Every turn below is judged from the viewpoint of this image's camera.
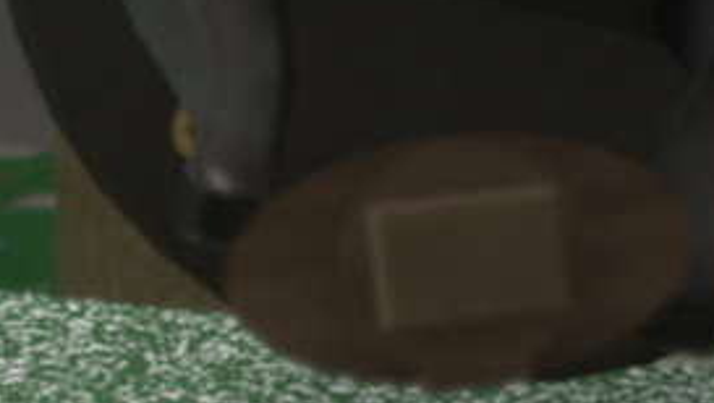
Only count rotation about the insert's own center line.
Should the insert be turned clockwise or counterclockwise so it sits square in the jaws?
Clockwise
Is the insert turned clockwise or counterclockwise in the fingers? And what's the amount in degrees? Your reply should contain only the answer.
Counterclockwise, 20.0 degrees
